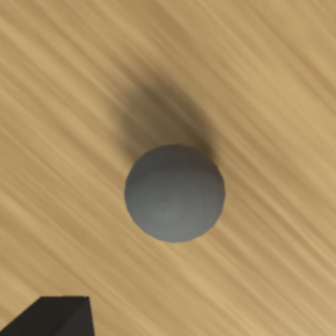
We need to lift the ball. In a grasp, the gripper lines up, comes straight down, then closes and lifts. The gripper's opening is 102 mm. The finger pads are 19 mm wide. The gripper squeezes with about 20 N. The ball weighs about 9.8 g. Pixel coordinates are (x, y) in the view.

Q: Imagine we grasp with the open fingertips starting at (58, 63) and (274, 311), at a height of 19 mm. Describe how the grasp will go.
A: It's held firmly, and lifts cleanly.
